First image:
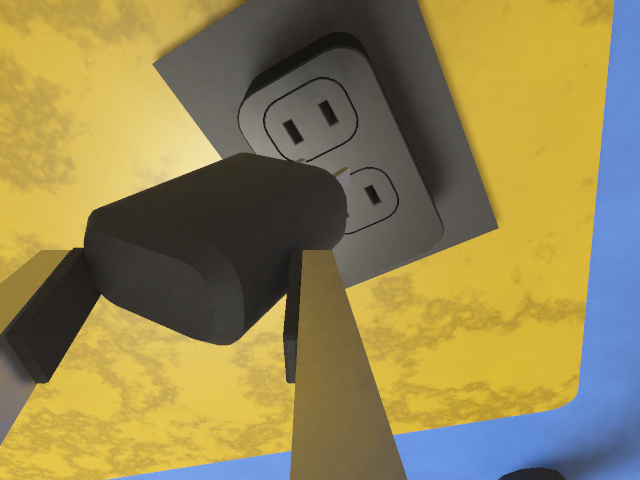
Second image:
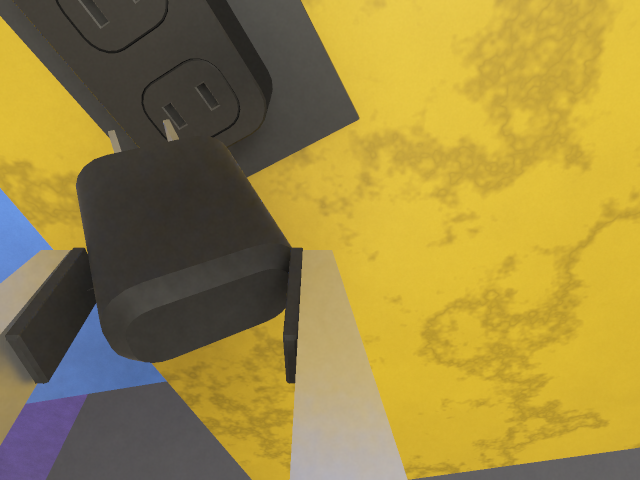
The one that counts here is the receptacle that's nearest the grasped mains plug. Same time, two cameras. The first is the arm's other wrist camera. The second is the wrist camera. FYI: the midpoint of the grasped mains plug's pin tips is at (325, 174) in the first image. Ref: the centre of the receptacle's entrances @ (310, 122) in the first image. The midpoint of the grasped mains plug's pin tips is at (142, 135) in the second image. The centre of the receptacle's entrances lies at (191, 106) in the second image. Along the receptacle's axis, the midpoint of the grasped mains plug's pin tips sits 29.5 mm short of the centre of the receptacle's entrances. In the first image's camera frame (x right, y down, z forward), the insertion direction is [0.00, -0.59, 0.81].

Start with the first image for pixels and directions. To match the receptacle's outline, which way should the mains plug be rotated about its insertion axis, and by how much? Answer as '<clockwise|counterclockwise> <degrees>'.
counterclockwise 29
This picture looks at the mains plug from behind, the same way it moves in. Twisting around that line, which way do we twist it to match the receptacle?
Counterclockwise.
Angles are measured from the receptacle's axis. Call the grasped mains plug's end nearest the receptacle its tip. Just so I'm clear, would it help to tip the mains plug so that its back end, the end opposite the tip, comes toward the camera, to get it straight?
No
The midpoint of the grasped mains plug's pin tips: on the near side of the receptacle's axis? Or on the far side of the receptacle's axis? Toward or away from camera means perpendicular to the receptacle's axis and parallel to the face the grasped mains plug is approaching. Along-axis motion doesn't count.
Far side
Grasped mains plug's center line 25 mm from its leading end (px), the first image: (272, 206)
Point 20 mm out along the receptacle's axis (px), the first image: (309, 149)
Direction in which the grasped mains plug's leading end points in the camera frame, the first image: [0.46, -0.40, 0.79]
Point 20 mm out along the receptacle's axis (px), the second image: (172, 131)
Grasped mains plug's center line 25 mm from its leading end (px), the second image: (165, 193)
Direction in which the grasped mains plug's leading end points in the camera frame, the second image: [-0.46, -0.63, 0.62]
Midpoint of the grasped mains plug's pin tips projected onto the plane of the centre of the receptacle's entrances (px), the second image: (175, 97)
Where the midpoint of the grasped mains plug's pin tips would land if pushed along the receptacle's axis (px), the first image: (324, 131)
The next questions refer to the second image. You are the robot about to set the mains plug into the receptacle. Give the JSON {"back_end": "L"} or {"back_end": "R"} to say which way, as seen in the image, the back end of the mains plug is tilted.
{"back_end": "R"}
